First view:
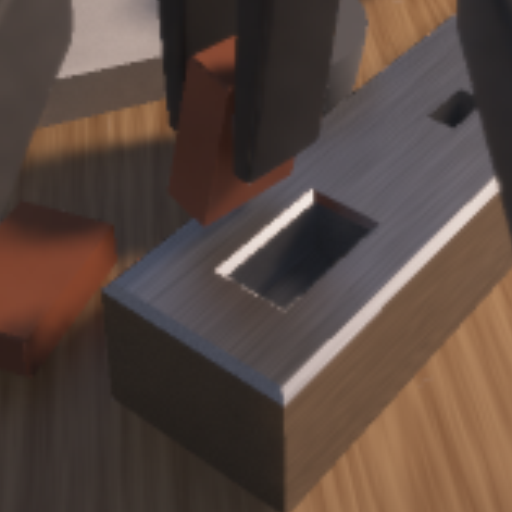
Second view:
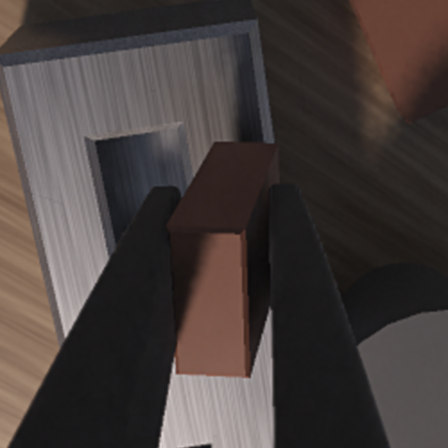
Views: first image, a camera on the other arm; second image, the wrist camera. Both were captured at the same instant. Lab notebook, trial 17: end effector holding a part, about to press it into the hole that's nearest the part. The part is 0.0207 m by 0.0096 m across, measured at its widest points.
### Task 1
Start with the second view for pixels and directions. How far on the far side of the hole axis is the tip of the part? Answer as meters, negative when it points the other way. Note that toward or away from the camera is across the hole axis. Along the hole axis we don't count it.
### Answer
-0.003
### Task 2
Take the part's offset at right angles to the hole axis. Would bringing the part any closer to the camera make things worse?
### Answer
Yes
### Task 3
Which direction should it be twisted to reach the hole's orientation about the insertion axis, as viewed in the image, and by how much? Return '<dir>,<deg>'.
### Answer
counterclockwise,7
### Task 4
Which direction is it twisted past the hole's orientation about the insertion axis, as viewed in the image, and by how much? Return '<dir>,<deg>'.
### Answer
clockwise,7
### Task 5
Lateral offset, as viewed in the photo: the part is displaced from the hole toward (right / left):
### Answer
Right
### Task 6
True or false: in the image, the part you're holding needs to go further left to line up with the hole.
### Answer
True
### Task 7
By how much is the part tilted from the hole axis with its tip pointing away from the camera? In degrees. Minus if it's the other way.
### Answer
-3
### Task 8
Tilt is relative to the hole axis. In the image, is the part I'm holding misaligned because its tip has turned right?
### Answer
Yes
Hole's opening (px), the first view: (299, 246)
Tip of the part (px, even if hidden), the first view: (230, 185)
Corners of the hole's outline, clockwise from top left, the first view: (225, 269), (313, 195), (370, 224), (284, 303)
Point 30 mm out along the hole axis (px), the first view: (298, 105)
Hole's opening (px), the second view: (148, 209)
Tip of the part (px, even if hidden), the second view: (248, 205)
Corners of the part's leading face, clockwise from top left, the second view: (218, 143), (275, 145), (277, 264), (223, 262)
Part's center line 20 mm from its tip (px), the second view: (226, 262)
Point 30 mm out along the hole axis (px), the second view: (138, 289)
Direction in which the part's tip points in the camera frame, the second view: [0.10, -0.37, 0.92]
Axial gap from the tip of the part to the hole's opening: 0.006 m
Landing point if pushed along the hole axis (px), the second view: (247, 193)
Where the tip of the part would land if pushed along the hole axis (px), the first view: (231, 210)
